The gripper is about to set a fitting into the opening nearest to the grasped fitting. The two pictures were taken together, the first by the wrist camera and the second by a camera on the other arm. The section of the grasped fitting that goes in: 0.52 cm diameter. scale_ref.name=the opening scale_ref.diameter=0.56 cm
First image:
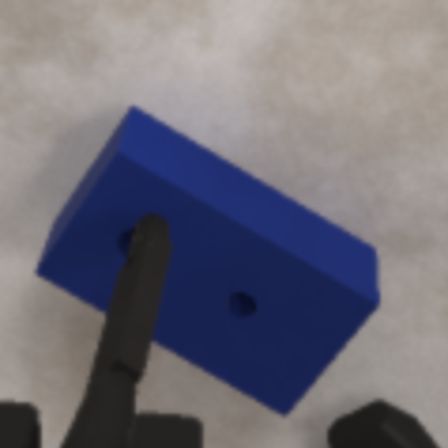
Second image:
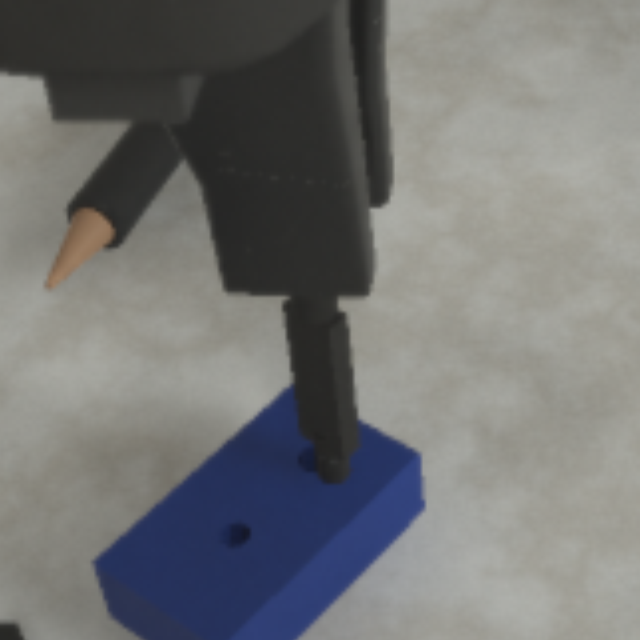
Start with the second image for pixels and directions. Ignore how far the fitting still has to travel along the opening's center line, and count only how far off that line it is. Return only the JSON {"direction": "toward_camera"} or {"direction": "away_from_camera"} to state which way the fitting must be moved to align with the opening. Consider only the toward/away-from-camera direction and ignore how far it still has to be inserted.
{"direction": "away_from_camera"}

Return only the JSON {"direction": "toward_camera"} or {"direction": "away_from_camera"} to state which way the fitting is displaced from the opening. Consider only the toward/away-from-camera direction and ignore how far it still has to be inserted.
{"direction": "toward_camera"}

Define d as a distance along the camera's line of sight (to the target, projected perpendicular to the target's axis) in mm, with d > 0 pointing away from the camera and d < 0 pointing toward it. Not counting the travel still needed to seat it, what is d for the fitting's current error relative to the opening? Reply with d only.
-4

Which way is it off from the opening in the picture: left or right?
Right

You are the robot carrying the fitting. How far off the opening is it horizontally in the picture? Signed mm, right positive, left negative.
+2 mm

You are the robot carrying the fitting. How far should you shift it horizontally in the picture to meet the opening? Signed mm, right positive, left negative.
-2 mm
